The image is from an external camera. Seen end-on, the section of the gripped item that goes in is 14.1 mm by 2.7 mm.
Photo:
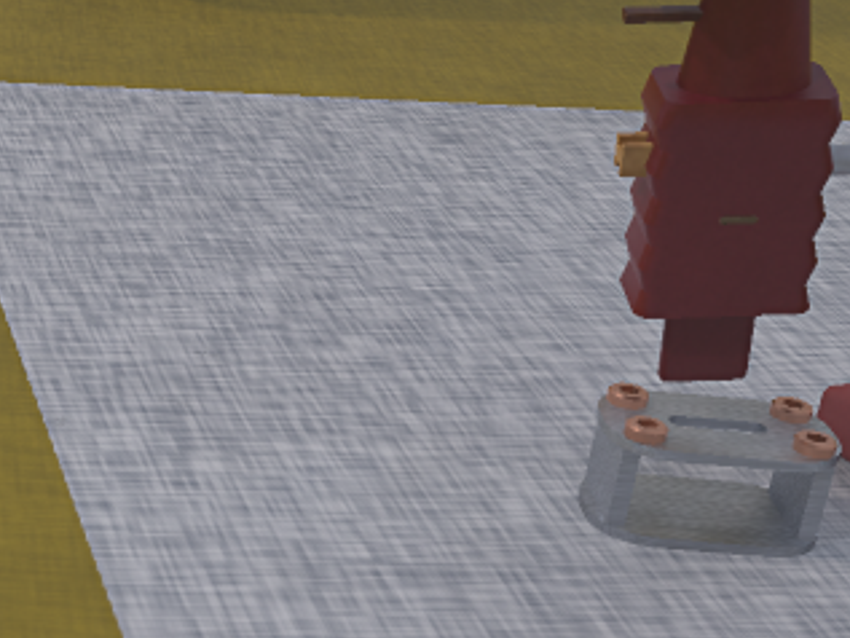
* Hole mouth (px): [718, 424]
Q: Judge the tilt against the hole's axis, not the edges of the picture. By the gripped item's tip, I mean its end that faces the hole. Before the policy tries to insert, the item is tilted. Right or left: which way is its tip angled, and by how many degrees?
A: Right, 5 degrees
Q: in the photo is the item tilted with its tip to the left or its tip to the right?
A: right
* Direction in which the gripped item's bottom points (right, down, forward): [0.04, 0.80, 0.60]
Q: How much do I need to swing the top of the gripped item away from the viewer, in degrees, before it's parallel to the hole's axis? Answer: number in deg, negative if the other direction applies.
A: 10
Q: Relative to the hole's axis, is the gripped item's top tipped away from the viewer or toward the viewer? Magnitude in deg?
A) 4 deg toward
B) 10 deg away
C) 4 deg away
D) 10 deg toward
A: D
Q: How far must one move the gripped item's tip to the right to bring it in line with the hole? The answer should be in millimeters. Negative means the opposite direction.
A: 4.3
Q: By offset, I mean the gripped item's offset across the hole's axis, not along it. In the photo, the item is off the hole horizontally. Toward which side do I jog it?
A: The right side
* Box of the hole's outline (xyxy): [668, 415, 767, 433]
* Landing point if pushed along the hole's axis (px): [690, 421]
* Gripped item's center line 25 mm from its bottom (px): [721, 235]
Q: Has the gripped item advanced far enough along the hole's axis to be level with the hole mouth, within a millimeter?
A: No
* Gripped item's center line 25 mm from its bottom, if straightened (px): [738, 226]
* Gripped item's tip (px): [701, 376]
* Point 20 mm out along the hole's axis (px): [747, 307]
